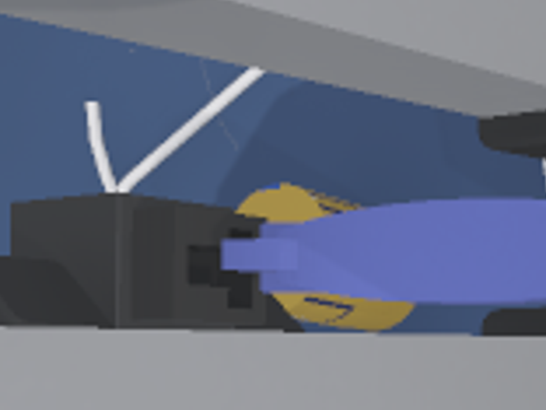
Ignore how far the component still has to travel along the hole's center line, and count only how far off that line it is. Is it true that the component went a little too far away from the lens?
Yes
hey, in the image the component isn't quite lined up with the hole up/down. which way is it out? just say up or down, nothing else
up
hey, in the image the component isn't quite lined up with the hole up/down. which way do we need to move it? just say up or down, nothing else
down
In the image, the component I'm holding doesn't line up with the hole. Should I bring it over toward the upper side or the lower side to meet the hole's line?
lower
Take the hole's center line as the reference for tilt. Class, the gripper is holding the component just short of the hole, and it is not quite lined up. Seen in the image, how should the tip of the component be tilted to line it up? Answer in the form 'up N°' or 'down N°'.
down 2°
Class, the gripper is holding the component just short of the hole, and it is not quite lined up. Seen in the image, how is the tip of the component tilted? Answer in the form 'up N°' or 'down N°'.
up 2°
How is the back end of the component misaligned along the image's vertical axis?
Tilted down
